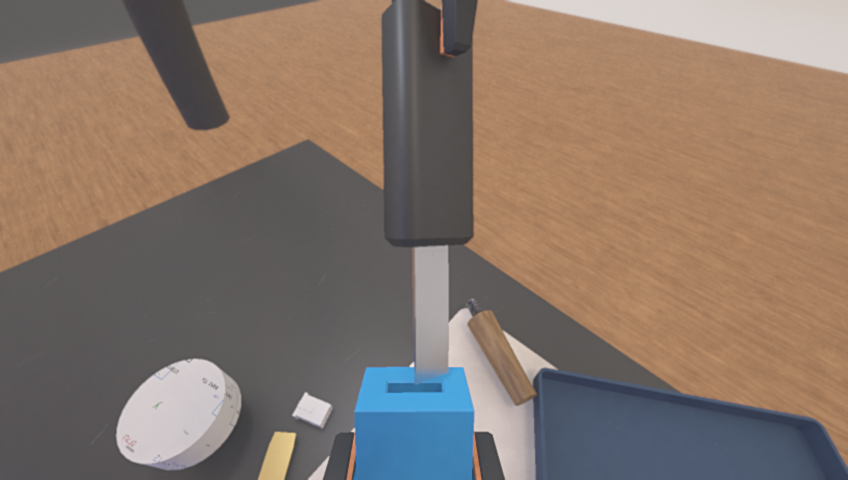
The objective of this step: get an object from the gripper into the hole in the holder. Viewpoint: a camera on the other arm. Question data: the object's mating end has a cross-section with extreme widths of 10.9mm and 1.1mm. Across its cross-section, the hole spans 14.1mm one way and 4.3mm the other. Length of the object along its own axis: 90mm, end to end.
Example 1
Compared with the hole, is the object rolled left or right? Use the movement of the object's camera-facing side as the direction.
right
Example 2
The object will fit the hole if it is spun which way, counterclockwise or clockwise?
clockwise
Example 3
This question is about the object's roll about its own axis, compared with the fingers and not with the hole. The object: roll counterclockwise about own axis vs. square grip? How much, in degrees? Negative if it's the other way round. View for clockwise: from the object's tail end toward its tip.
+5.7
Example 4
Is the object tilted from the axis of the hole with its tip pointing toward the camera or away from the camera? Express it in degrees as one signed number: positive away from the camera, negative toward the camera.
-8.2
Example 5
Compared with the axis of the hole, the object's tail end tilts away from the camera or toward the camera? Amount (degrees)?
8.2 degrees away
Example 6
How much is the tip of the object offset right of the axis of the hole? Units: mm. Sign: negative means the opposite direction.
+4
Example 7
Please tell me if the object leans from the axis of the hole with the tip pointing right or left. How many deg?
1.3 degrees right
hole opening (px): [414, 385]
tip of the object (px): [432, 377]
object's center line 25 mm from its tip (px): [431, 281]
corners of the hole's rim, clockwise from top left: [388, 381], [441, 380], [442, 391], [386, 391]
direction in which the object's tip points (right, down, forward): [0.01, 1.00, 0.03]
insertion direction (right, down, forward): [-0.01, 0.98, 0.18]
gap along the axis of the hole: 2 mm
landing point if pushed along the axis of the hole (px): [431, 386]
